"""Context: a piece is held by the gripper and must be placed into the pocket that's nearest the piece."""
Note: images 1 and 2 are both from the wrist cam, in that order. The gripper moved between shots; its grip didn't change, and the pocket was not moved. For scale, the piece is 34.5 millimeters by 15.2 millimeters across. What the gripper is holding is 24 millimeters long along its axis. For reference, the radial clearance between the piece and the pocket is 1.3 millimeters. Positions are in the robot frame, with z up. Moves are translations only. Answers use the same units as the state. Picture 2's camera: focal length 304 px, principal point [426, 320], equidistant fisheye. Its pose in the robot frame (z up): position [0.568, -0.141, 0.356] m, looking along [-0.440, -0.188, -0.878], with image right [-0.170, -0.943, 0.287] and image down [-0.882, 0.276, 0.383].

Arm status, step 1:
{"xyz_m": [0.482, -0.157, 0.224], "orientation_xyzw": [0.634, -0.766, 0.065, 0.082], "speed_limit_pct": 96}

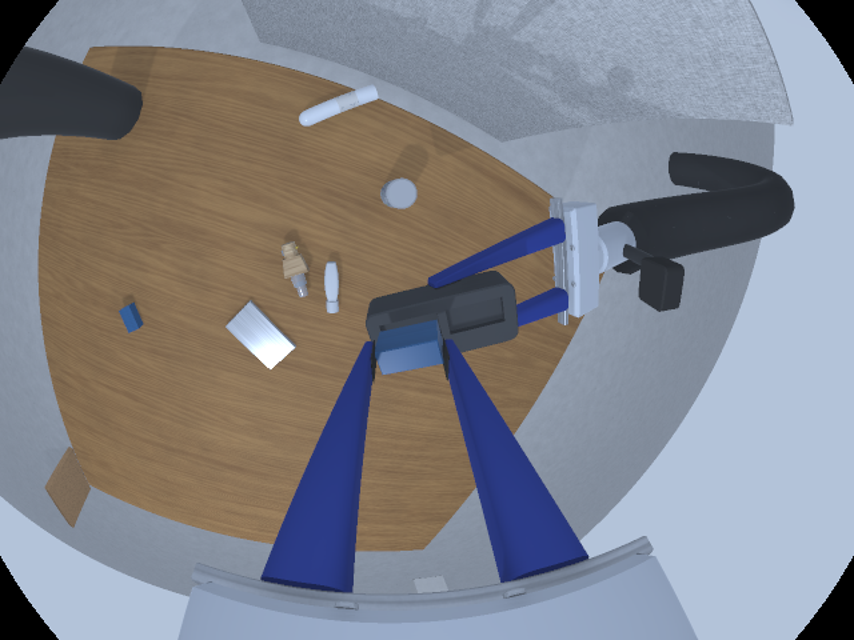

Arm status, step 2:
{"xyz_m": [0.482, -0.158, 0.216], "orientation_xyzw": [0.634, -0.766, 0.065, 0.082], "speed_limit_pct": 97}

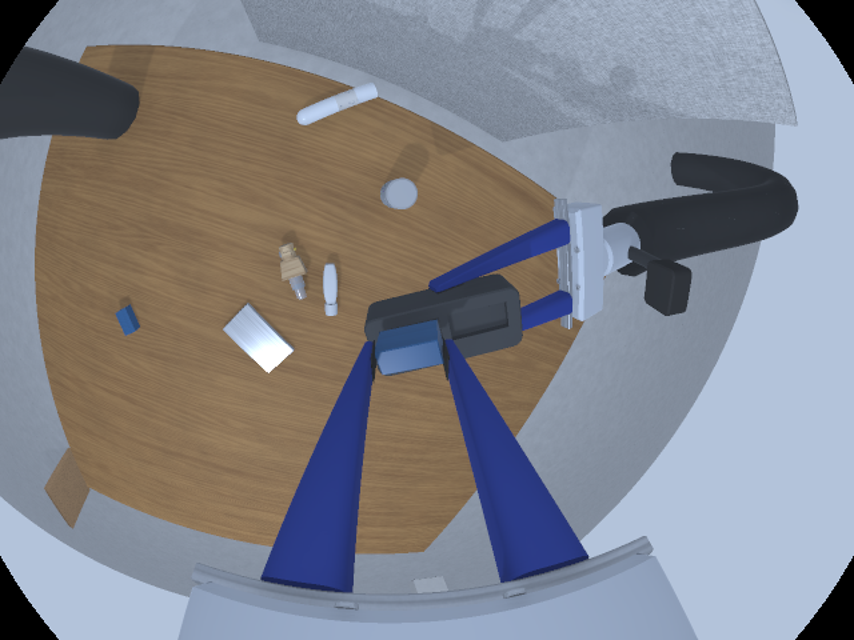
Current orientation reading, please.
[0.634, -0.766, 0.065, 0.082]

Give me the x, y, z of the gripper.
[0.482, -0.158, 0.216]
